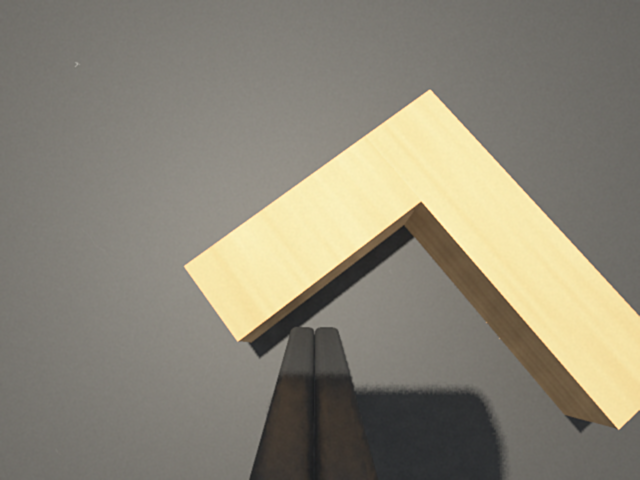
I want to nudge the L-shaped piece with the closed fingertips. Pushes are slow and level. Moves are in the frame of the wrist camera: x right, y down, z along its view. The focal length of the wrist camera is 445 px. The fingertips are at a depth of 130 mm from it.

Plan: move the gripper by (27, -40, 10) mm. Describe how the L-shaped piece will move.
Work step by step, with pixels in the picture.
The push goes from (314, 335) to (400, 200).
In the picture, it goes mostly up.
The center of mass is at (424, 249). Projected to the push's height, it's at (419, 253).
The push's line passes left of the center of mass.
Pushing up, left of the center of mass, turns it clockwise.
Answer: It slides, and turns clockwise by about 15° (seen from above).

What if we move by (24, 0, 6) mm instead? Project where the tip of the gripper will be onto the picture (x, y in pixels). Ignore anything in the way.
(394, 331)

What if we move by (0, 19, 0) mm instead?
(314, 400)

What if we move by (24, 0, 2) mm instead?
(395, 334)
